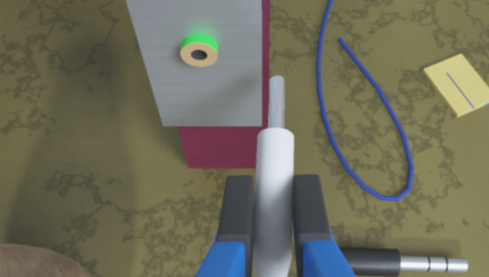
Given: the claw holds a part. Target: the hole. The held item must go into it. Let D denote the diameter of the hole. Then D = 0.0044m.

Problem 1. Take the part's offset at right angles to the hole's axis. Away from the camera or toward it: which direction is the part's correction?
Toward the camera.

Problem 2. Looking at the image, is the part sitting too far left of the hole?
No

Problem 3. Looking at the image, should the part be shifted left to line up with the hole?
Yes

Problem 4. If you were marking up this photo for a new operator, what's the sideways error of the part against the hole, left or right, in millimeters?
Right, 20.7 mm

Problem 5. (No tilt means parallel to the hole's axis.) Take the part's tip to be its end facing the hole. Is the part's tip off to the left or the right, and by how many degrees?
The right, 2°
